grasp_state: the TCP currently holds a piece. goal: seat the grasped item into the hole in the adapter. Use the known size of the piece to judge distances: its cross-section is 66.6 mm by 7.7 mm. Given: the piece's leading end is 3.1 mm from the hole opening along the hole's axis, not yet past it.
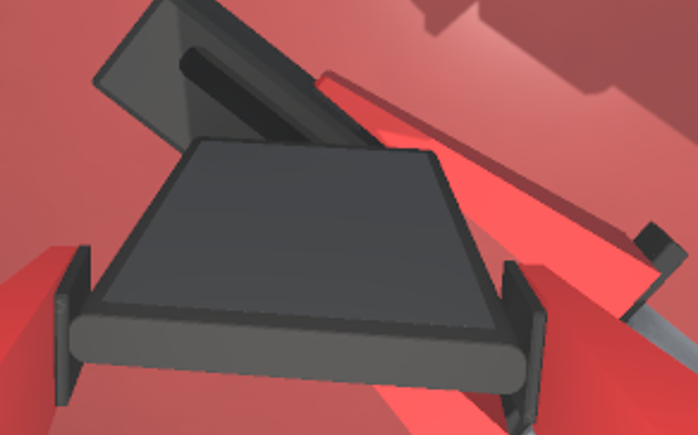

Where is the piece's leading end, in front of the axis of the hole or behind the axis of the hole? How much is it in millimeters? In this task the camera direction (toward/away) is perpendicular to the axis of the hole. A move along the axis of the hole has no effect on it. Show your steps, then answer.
Tip at [312, 156], hole at [283, 131]
Gap along the axis ≈ 3.1 mm
Pushed straight in, it lands at [312, 153]
Its miss has a component of 21.4 px away from the viewer
Scale that way ≈ 3.57 px/mm
Offset = 21.4 / 3.57 = 6.0 mm
Answer: 6.0 mm behind

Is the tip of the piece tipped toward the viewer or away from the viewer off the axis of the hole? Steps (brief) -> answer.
Tip at [312, 156]
50 mm back along its center line: [307, 214]
If it were straight, that would be at [316, 221]
The difference has a component of 7.4 px toward the viewer
At about 4.45 px/mm, that's 7.4 / 4.45 = 1.7 mm
Its tail end leans asin(1.7 / 50) = 2° that way, so its tip points away from the viewer
Answer: away

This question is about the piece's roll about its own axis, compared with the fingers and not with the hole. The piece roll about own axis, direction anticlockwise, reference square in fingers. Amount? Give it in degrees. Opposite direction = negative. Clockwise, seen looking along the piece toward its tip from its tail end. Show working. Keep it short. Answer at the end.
Across its tip, its midline runs from [191, 149] to [436, 163]
Square in the fingers, that would run from [191, 149] to [436, 163]
So it's rolled about 0°
Answer: 0

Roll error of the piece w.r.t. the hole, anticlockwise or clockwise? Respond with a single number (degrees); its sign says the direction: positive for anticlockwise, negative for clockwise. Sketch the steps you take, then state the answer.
Across its tip, its midline runs from [191, 149] to [436, 163]
Matched to the hole, that would run from [217, 79] to [408, 232]
So it's rolled about 36° anticlockwise
Answer: 36

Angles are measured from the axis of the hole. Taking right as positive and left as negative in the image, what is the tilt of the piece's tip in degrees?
2°

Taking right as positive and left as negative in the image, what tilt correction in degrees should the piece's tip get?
-2°
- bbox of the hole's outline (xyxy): [179, 47, 385, 213]
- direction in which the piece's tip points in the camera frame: [0.08, -0.13, 0.99]
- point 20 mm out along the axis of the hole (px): [281, 151]
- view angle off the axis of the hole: 15 deg
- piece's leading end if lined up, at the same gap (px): [283, 134]
